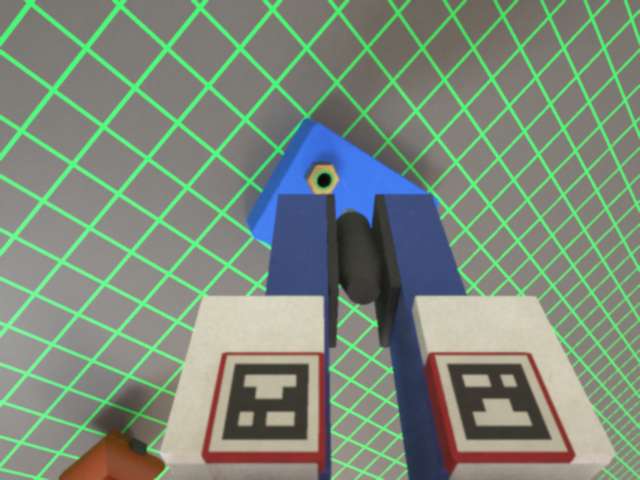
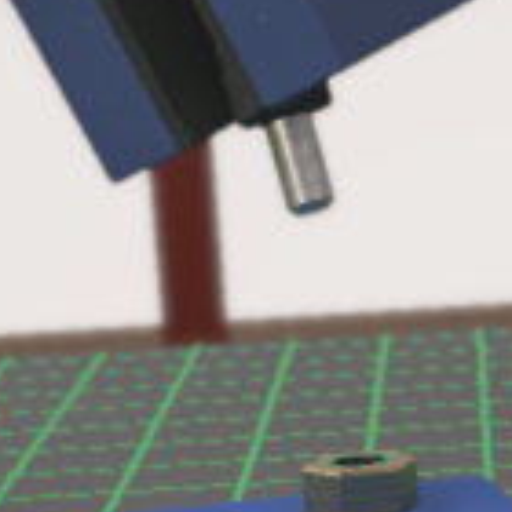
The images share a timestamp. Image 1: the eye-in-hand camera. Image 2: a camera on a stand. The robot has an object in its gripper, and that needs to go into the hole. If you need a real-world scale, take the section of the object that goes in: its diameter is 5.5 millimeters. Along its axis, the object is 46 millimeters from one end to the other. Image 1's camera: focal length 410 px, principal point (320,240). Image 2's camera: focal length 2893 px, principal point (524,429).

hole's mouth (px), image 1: (324,180)
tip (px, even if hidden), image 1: (349,215)
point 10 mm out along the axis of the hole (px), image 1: (333,188)
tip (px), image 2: (313,212)
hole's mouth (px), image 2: (358,460)
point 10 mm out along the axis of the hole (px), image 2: (352,371)
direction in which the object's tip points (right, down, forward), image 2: [0.27, 0.96, -0.05]
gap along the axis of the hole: 27.8 mm
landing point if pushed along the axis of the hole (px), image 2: (332,464)
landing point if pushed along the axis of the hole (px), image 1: (321,188)
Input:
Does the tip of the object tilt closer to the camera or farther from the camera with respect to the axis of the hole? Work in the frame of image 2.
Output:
closer
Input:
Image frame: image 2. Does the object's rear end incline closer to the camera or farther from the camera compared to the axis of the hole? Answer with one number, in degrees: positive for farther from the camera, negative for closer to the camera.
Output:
+15
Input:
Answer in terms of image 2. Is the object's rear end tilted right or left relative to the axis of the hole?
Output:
left
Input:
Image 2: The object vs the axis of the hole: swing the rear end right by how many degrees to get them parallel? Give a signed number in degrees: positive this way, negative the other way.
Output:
+11
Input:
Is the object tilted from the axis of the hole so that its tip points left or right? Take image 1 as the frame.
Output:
right
